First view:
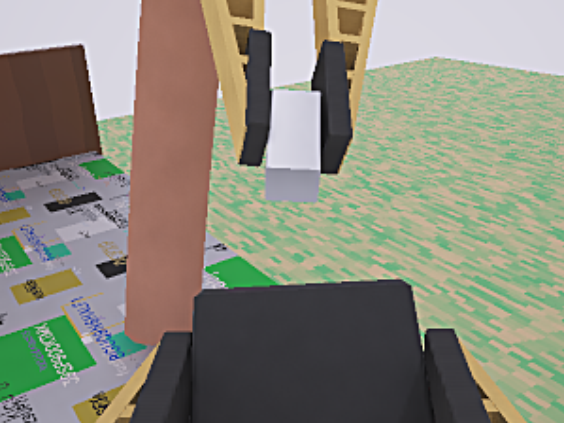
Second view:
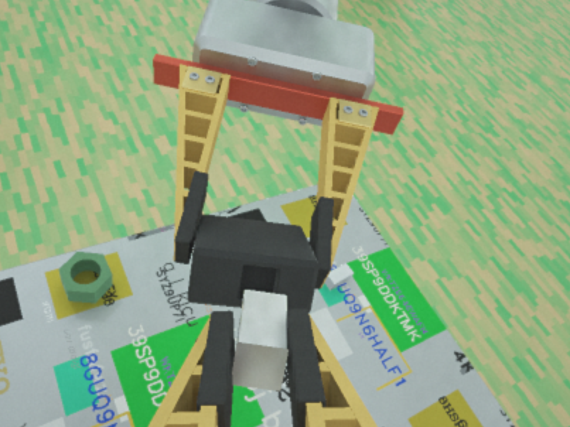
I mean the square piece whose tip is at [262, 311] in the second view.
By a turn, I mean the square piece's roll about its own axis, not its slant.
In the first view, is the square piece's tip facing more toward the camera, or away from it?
toward

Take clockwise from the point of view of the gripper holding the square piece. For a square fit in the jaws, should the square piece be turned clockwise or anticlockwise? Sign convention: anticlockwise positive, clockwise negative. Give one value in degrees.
+9.0

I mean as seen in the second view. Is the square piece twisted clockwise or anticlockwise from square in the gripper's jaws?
clockwise
